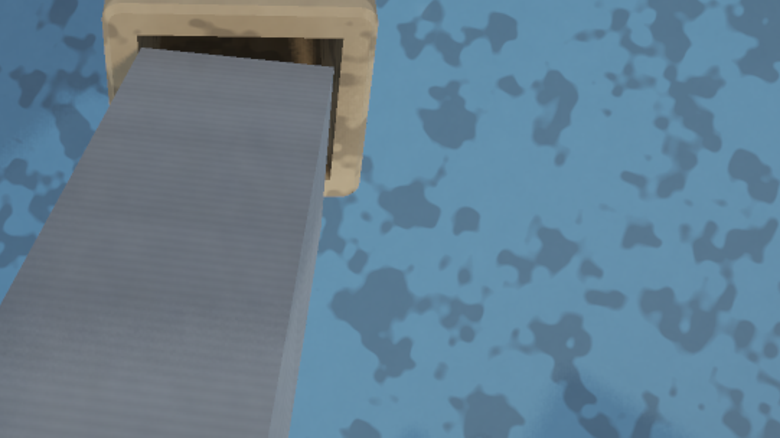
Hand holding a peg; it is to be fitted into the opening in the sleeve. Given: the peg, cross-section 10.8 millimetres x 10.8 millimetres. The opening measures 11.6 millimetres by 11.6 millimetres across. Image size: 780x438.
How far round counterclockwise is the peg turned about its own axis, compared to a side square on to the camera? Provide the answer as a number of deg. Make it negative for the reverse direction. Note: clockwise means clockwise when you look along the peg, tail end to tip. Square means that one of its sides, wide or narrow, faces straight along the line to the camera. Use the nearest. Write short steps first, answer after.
Across its tip, its midline runs from [154, 126] to [318, 143]
Square to the camera, that would run from [156, 110] to [314, 159]
So it's rolled about 13° counterclockwise
So: 13
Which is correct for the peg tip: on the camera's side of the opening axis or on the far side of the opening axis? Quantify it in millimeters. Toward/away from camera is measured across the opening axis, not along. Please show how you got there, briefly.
Tip at [235, 135], opening at [239, 112]
Gap along the axis ≈ 2.0 mm
Pushed straight in, it lands at [236, 111]
Its miss has a component of 0.1 px towards the camera
Scale that way ≈ 12.25 px/mm
Offset = 0.1 / 12.25 = 0.0 mm
So: 0.0 mm
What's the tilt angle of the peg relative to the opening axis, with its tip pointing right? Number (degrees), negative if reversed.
9
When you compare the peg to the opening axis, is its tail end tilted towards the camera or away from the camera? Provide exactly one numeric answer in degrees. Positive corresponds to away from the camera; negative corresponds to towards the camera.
-13
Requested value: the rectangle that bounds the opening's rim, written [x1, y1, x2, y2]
[136, 35, 343, 180]
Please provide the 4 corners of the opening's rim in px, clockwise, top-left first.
[136, 35], [343, 38], [330, 180], [145, 178]
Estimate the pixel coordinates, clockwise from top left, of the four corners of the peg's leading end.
[154, 53], [323, 70], [312, 212], [154, 194]
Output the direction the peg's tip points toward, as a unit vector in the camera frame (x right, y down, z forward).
[0.11, -0.43, 0.90]
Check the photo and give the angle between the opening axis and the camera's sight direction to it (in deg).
43°
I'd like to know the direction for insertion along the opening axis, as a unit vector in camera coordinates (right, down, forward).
[-0.03, -0.63, 0.78]
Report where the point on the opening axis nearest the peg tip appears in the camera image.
[239, 135]
